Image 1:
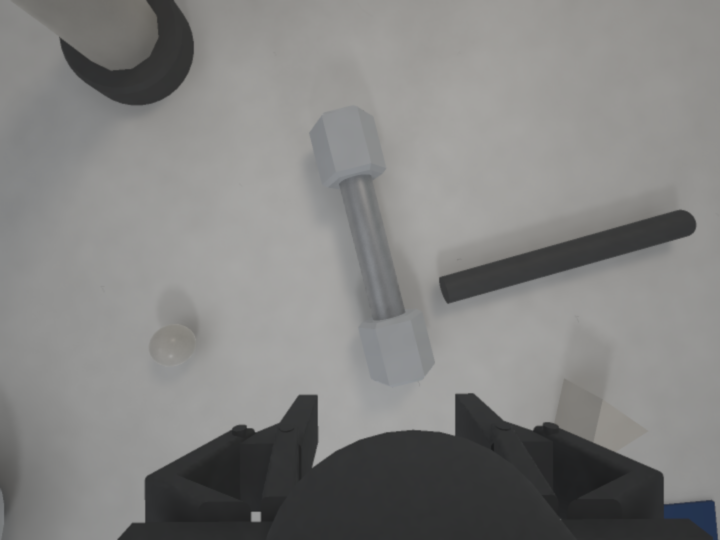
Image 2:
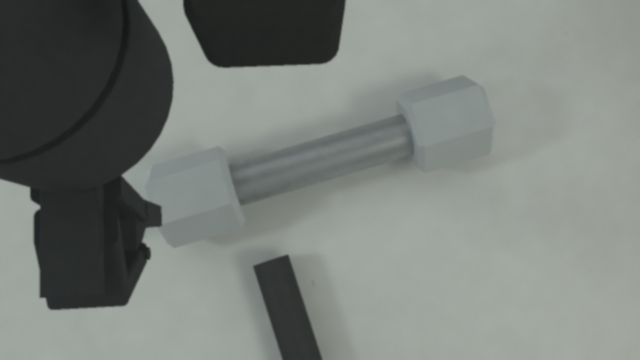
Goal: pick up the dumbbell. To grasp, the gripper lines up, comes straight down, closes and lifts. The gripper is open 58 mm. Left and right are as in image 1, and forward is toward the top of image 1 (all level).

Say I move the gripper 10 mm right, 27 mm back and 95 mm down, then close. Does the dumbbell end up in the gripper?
No

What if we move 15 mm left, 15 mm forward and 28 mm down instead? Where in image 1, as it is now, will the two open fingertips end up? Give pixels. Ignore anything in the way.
(295, 364) and (409, 363)

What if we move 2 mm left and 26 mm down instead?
(321, 395) and (437, 394)

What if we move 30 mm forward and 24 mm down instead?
(324, 336) and (441, 335)

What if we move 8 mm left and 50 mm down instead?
(315, 379) and (416, 378)
